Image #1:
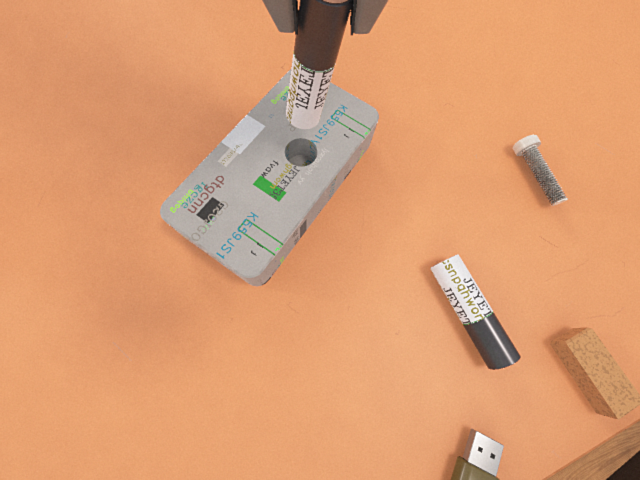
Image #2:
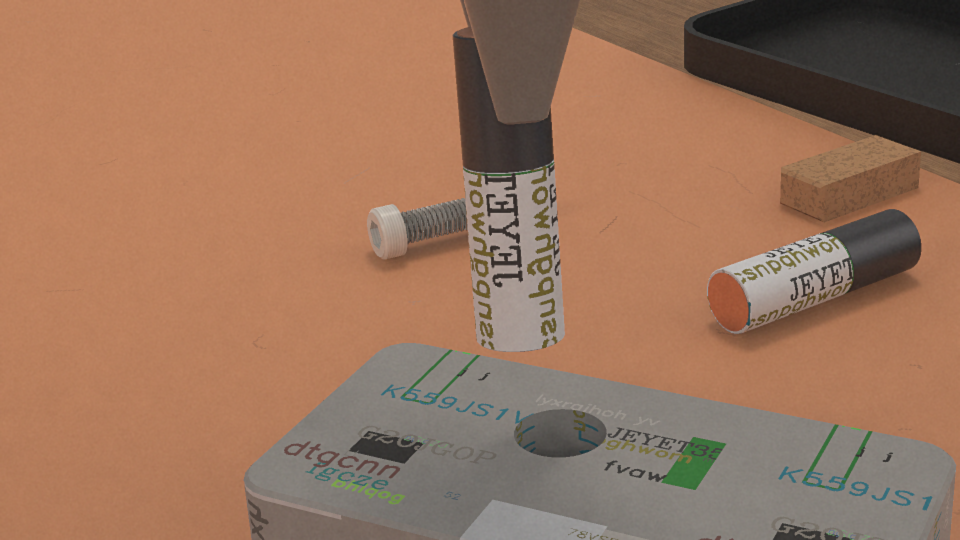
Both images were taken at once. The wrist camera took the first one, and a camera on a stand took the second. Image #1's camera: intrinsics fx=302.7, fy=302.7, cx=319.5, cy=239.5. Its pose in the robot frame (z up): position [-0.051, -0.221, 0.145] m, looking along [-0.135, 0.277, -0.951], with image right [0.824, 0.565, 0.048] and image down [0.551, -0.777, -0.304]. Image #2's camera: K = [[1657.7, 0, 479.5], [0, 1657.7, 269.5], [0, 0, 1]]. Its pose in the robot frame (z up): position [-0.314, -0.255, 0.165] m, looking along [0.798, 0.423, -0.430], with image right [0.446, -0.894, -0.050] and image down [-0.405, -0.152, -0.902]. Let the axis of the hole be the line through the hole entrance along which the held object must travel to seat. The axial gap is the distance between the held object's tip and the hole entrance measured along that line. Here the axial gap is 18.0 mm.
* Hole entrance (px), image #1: (301,152)
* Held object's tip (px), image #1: (303,115)
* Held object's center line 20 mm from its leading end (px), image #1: (310,76)
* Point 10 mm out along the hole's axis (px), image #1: (300,138)
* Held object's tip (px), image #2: (520,338)
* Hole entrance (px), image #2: (560,432)
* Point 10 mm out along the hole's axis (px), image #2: (558,380)
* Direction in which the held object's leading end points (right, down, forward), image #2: [0.07, 0.95, 0.30]
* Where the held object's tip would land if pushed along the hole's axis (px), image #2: (525,434)
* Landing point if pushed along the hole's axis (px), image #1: (303,141)
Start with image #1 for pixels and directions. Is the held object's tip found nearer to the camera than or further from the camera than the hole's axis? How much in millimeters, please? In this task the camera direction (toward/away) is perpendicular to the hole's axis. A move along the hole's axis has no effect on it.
6 mm further
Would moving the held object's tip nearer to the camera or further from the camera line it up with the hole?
Nearer
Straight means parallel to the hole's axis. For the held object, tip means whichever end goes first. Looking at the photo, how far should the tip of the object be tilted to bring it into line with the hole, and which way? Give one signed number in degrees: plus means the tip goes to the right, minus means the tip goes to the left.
8.3°
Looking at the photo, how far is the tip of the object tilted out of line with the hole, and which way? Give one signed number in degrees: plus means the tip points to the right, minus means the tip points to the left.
-8.3°
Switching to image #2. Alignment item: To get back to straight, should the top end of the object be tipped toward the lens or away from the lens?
The top end should be tipped 8.2° toward the lens.
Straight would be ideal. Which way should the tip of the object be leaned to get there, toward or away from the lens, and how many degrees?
Away from the lens, 8.2°
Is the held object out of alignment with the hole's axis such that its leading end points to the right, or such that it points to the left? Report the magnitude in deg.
1.5° right
